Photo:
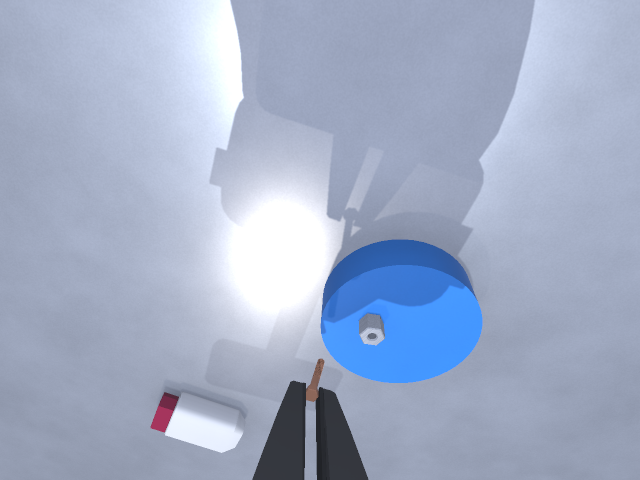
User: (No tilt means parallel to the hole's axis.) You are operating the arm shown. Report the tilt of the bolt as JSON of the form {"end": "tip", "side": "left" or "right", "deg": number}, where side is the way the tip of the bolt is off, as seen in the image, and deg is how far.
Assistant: {"end": "tip", "side": "right", "deg": 4}

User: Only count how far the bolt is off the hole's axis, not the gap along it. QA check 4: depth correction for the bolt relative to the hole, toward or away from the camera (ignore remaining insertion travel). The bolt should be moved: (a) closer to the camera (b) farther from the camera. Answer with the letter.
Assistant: a

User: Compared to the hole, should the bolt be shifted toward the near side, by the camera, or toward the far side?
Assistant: Toward the near side, 7.1 mm.

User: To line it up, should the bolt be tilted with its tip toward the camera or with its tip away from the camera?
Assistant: Tilt it 21° with its tip toward the camera.

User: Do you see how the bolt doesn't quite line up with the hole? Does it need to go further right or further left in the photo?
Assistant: It needs to go further right.

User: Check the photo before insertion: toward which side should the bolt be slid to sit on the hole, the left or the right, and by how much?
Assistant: The right, 20.9 mm

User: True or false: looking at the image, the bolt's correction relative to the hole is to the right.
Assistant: True
